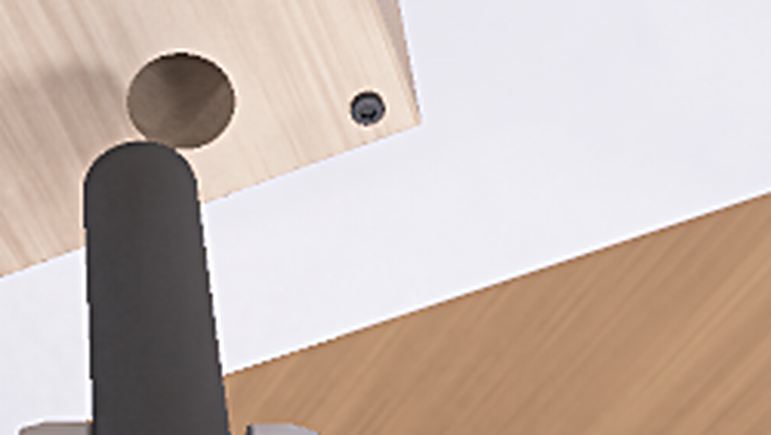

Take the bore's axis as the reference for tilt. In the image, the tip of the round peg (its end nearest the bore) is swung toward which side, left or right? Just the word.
left
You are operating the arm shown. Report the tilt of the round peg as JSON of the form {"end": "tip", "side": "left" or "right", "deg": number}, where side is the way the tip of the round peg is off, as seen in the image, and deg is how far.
{"end": "tip", "side": "left", "deg": 4}
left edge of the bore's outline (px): [126, 100]
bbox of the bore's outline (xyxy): [126, 52, 235, 150]
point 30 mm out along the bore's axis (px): [179, 235]
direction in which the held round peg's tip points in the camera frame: [-0.06, -0.67, 0.74]
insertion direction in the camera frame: [0.01, -0.67, 0.74]
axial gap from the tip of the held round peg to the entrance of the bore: 20 mm
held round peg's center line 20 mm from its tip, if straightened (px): [135, 282]
